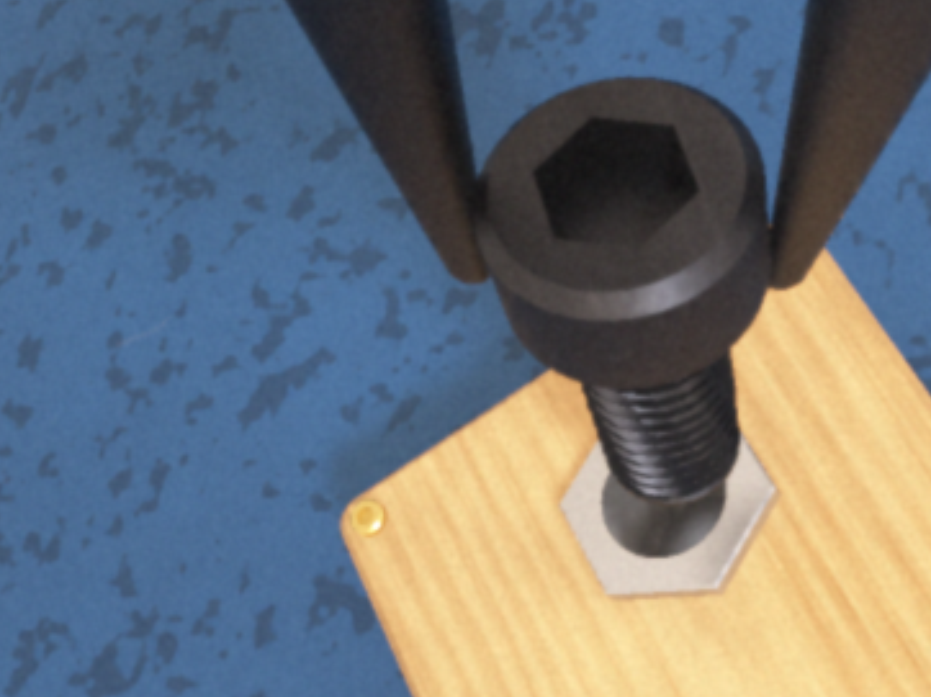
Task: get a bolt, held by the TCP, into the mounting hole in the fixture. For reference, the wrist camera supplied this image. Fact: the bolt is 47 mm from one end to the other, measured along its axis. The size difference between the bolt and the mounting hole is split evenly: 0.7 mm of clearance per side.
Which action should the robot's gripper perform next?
Swing the bolt's upper end 12 degrees to the left and 5 degrees toward the bottom of the picture, pivoting on its leading end. Move the bolt 8.2 mm to the left and 2.9 mm toward the top of the picture. Then slide it straight in.
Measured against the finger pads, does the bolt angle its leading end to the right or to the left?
Right
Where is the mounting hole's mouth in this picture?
[663, 495]
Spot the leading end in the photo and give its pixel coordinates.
[673, 446]
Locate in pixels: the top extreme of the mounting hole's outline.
[662, 434]
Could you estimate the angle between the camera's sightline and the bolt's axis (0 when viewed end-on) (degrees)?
28 degrees
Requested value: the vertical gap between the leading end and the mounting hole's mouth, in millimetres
21.8 mm
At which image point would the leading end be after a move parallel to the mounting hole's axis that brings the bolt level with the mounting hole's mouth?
[724, 508]
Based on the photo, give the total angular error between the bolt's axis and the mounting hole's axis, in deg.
13 degrees
